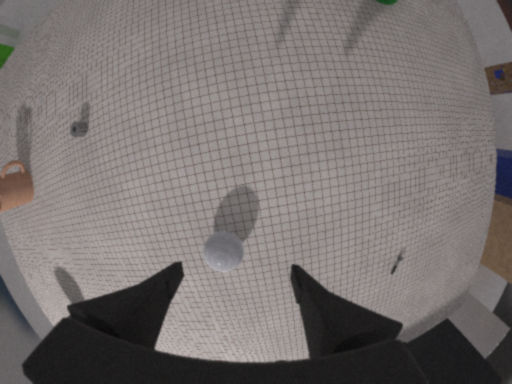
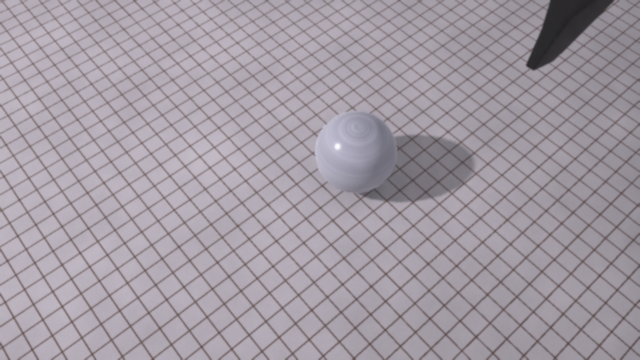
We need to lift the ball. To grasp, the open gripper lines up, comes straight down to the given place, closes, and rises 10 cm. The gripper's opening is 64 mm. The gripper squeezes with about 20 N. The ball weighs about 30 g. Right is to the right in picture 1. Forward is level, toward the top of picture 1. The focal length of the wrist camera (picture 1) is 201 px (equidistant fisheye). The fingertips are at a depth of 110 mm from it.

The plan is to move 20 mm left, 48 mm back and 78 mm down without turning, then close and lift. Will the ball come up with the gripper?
No

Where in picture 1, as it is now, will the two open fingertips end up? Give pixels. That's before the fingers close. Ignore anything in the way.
(194, 265) and (255, 267)

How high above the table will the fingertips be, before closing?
43 mm

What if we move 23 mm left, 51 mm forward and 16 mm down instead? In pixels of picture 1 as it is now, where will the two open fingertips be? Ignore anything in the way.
(149, 180) and (250, 180)

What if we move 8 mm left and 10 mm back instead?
(174, 280) and (276, 285)

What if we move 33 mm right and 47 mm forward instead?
(234, 192) and (353, 192)

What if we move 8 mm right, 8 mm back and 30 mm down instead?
(207, 256) and (294, 257)

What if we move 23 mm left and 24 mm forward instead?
(143, 231) and (250, 236)

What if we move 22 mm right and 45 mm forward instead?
(212, 197) and (334, 197)

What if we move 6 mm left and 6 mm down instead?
(178, 262) and (279, 266)
